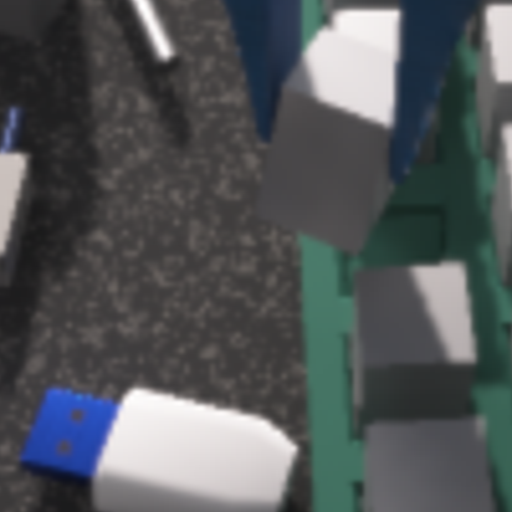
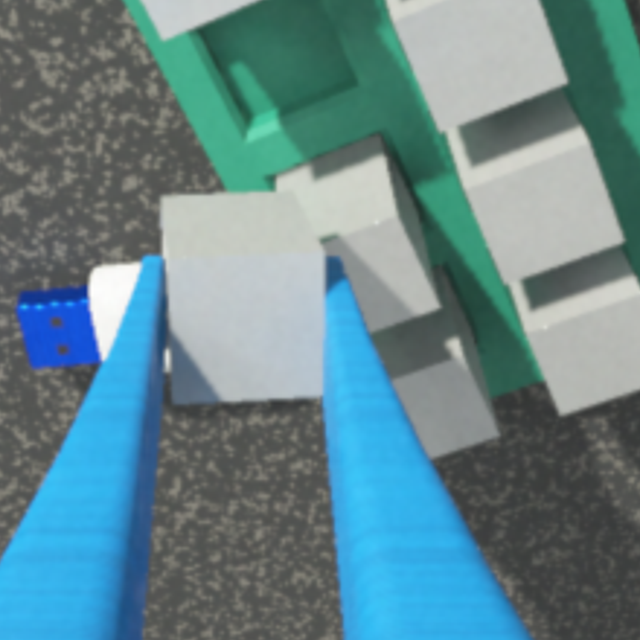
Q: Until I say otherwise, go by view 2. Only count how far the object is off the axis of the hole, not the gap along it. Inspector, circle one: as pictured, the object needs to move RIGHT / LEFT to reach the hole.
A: Right

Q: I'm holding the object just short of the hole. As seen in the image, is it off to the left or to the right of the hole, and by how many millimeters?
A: To the left, 7.3 mm

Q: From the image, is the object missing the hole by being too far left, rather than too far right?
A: Yes

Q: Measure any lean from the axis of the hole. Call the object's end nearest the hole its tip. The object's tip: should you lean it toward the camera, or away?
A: toward

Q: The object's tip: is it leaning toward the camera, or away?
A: away

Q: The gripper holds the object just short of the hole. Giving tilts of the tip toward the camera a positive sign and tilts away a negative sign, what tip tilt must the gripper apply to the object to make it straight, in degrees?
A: +16°

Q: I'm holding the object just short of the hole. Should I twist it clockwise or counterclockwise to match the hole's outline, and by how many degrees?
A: Counterclockwise, 24 degrees.

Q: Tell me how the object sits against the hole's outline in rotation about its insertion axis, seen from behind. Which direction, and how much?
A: Clockwise, 24 degrees

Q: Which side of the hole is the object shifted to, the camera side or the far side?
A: The far side, 13.4 mm.

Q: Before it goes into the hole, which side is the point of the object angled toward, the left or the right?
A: It's angled toward the left.

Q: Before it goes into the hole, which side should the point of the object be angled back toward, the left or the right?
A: It should be angled back toward the right.

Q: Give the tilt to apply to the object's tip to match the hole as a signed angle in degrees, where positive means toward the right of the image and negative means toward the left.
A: +5°
